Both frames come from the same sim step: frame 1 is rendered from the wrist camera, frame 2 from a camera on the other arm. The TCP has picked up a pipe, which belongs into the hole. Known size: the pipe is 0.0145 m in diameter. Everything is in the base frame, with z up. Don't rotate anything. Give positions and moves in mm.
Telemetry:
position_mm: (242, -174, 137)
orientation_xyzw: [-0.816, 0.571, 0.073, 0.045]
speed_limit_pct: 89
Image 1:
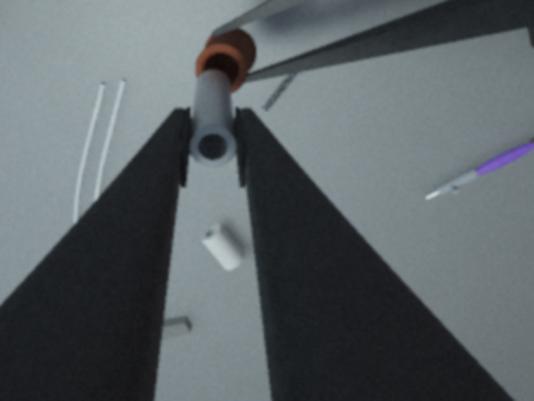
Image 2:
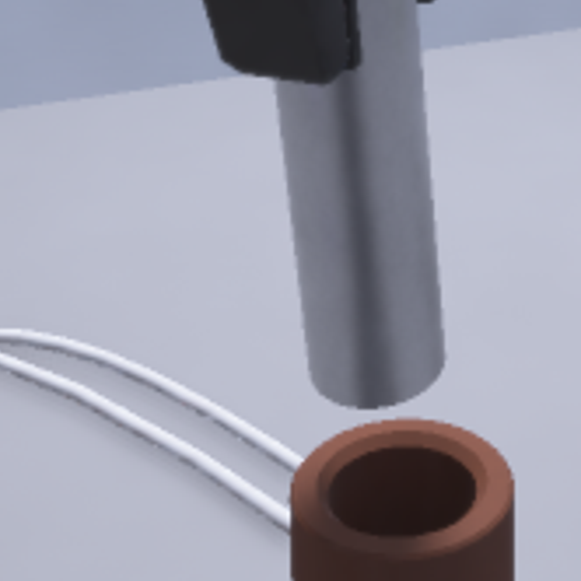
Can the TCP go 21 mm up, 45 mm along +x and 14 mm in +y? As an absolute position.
(287, -160, 158)
